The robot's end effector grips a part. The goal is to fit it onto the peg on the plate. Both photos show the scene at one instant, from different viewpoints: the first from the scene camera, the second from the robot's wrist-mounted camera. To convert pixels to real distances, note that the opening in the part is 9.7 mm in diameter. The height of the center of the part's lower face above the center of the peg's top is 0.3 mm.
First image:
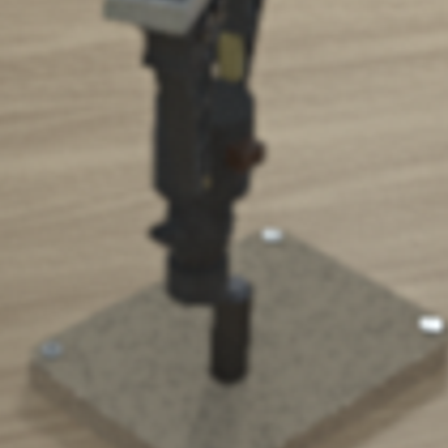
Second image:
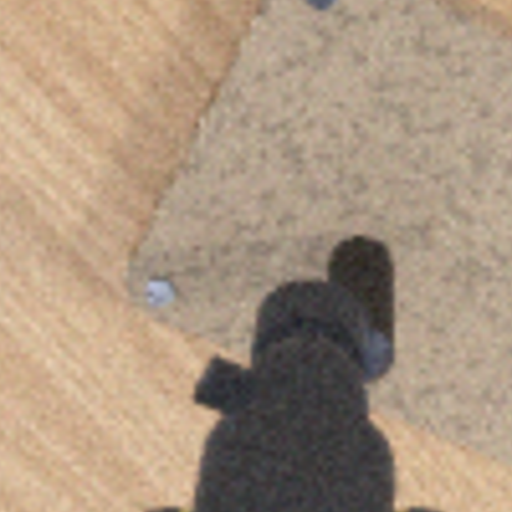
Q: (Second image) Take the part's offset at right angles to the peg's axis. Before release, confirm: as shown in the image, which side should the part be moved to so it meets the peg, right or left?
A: Right

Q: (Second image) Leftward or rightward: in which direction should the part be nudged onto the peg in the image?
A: Rightward

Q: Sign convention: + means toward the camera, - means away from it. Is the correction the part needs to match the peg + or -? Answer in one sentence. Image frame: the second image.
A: The correction is -.
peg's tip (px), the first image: (233, 282)
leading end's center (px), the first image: (196, 289)
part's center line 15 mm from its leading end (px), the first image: (199, 230)
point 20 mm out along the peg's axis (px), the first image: (238, 203)
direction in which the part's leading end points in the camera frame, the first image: [-0.07, 0.92, 0.39]
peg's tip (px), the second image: (359, 364)
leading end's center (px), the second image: (312, 323)
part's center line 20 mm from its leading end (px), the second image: (302, 426)
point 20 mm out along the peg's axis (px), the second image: (357, 468)
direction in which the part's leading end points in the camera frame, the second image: [0.00, -0.61, 0.79]
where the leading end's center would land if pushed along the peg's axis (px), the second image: (312, 322)
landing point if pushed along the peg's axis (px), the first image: (196, 290)

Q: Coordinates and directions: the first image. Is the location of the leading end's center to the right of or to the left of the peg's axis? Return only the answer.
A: left

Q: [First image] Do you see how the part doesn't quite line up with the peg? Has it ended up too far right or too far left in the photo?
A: It's ended up too far left.
